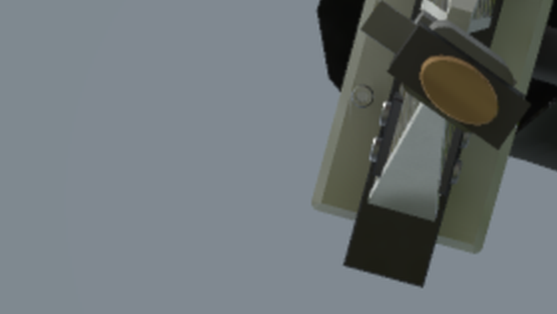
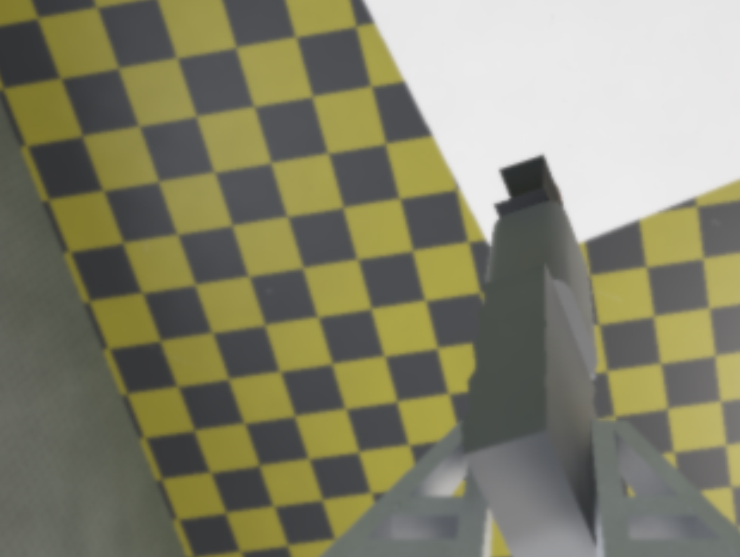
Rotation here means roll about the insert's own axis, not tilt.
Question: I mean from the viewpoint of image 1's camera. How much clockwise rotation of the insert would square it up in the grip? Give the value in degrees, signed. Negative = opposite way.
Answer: -20
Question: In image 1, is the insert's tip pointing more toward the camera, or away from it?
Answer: toward
